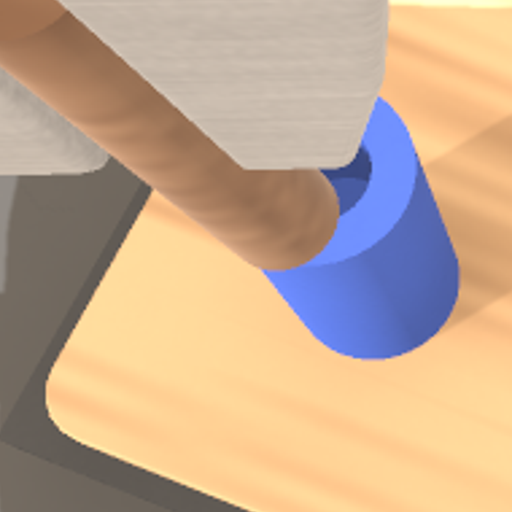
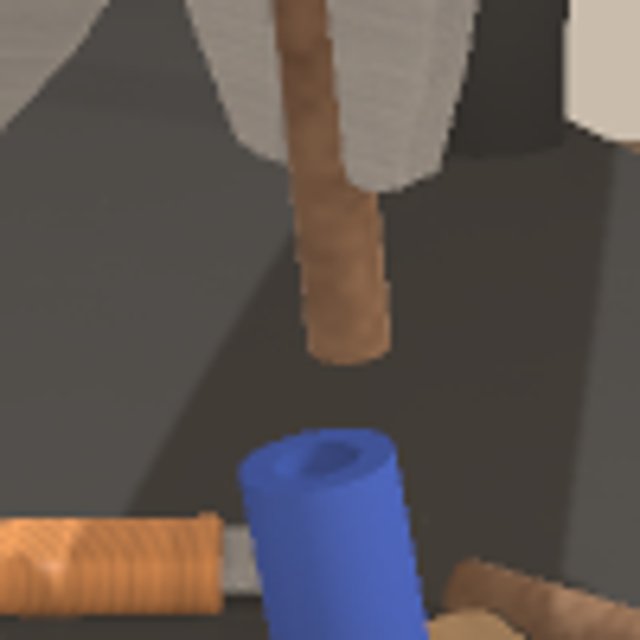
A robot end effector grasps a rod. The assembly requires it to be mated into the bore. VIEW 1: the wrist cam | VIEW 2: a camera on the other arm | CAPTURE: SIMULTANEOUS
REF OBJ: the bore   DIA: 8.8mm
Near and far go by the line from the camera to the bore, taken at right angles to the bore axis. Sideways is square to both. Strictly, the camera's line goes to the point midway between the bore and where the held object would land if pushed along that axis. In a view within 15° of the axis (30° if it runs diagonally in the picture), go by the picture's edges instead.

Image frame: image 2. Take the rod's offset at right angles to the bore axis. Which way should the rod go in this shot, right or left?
It should go left.
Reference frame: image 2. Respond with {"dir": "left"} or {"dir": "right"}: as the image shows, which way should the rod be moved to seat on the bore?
{"dir": "left"}
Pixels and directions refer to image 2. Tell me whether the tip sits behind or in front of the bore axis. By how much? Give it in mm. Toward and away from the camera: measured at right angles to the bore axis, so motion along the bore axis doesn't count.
behind, 4.2 mm
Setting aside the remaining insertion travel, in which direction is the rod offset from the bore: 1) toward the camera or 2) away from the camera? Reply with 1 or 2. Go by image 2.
2
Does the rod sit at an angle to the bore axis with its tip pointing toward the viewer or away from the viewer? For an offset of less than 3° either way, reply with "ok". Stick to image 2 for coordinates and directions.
away
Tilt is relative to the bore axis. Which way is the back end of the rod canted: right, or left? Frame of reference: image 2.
It's canted right.
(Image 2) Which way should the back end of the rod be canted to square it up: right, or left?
It should be canted left.
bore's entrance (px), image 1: (314, 170)
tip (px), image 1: (282, 216)
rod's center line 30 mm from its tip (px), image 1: (103, 52)
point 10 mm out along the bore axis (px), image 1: (289, 126)
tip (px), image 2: (349, 345)
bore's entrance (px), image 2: (316, 459)
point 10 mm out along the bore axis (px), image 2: (298, 365)
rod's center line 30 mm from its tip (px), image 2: (321, 60)
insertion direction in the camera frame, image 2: [0.18, 0.95, 0.27]
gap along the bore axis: 9.7 mm
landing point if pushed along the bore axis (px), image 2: (365, 434)
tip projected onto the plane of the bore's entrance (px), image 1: (307, 252)
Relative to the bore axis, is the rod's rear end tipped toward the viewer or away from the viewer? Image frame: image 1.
away
